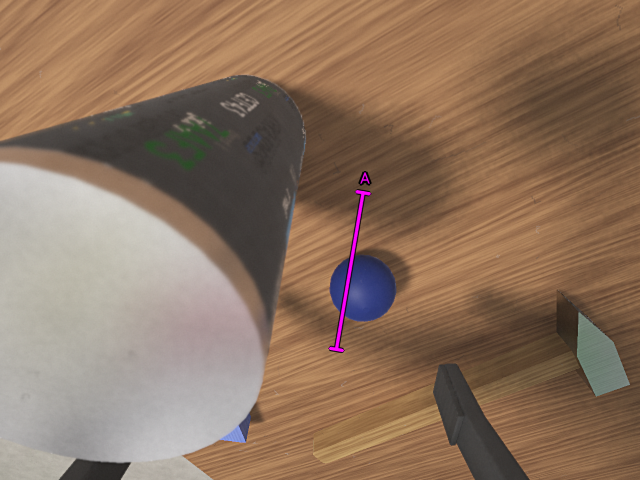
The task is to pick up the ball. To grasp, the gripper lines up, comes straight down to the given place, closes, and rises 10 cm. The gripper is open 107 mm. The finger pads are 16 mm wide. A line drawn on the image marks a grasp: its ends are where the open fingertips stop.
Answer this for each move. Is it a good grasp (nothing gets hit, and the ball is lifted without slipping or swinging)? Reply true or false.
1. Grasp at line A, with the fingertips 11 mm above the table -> true
